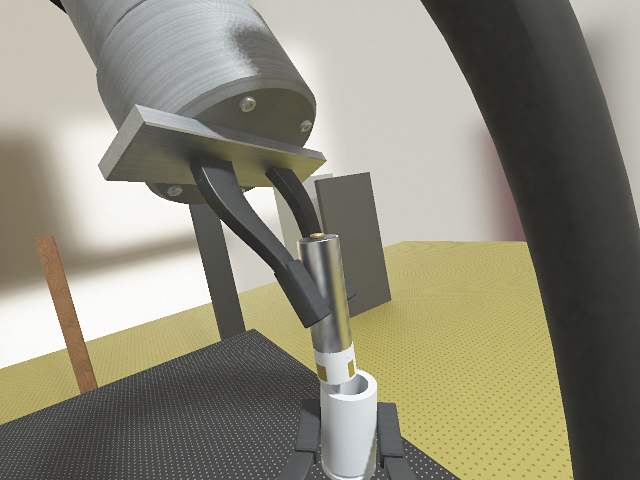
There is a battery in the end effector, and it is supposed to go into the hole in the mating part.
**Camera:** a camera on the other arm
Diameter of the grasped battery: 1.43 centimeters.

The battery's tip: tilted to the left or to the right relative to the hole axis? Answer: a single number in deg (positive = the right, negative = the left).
7
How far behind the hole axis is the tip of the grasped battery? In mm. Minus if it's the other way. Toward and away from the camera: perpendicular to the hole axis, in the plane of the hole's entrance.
-2.1
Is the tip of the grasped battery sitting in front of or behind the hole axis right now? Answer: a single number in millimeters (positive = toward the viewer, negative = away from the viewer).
2.1
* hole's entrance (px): [348, 383]
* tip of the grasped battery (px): [337, 373]
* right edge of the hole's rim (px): [368, 383]
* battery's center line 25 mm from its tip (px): [327, 307]
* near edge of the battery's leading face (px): [336, 385]
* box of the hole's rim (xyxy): [328, 372, 368, 395]
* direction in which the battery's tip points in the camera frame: [0.14, 0.98, 0.14]
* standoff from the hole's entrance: 4.8 mm
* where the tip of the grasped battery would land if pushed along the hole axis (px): [337, 386]
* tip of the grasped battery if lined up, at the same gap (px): [348, 370]
